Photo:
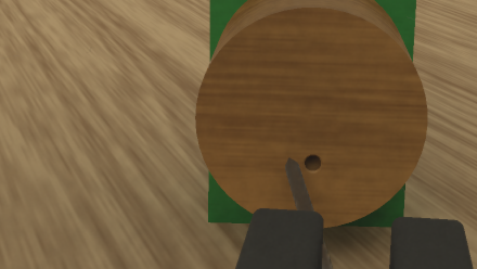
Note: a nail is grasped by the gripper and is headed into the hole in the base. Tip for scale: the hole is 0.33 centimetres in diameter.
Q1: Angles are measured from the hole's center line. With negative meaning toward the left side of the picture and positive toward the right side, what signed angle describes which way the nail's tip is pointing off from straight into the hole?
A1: -8°
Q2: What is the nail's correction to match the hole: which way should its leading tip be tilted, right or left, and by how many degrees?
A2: Right, 8 degrees
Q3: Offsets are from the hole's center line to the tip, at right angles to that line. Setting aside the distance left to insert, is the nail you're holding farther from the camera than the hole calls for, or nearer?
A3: Nearer
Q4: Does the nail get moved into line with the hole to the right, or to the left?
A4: right
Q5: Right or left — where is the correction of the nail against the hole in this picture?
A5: Right
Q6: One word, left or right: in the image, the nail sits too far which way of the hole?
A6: left
